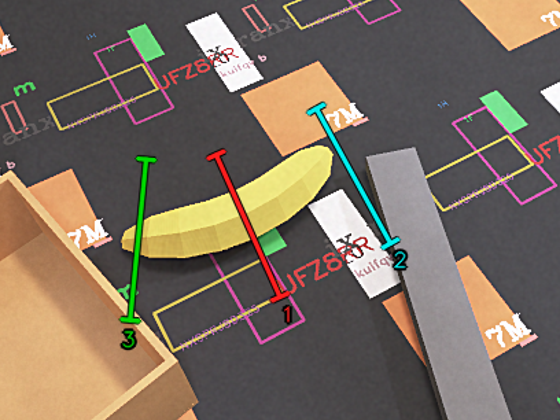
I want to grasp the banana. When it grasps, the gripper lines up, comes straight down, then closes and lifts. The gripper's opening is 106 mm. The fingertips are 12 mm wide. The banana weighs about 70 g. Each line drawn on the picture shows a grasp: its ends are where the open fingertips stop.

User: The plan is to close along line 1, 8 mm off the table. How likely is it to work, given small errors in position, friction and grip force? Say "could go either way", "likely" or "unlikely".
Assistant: likely
